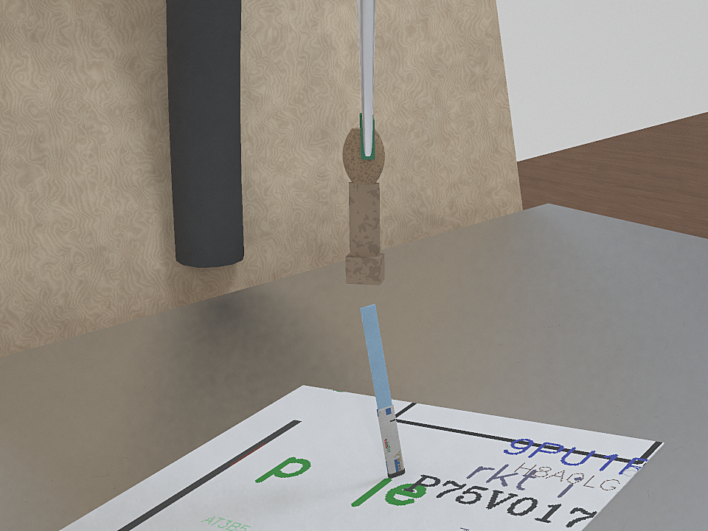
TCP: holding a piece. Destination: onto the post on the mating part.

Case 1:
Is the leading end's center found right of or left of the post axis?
Right

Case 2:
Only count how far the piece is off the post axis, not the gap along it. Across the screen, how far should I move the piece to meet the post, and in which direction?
1.1 mm to the left

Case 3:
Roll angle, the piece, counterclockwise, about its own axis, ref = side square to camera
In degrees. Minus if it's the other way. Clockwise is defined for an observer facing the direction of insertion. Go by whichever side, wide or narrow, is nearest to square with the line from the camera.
-13.0

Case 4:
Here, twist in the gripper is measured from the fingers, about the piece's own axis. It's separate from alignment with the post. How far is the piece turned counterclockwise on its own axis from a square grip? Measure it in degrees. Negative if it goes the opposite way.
-13.9

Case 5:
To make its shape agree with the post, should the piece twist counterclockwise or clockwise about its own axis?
Counterclockwise

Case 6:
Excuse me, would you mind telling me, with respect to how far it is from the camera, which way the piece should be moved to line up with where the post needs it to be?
Nearer the camera

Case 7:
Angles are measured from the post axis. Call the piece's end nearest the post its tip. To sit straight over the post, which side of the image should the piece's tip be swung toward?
Right

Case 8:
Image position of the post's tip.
(367,306)

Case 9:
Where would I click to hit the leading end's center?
(365,281)

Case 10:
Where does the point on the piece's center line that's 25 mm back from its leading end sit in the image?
(364,235)

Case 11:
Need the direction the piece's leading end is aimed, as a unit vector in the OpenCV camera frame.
[0.02, 0.97, 0.25]

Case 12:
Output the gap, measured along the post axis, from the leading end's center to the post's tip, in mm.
10.3

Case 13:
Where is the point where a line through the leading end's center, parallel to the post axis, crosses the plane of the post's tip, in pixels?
(368,299)
